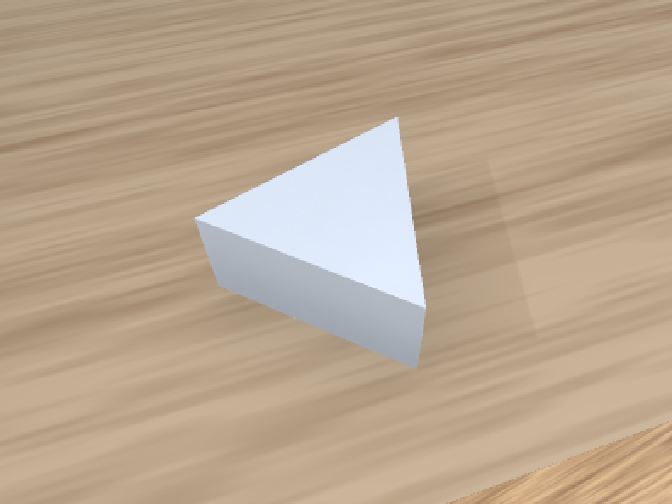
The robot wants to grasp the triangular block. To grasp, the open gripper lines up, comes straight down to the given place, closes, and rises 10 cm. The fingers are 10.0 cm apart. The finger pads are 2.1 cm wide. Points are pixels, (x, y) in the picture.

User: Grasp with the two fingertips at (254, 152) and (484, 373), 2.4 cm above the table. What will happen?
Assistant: It's held firmly, and lifts cleanly.
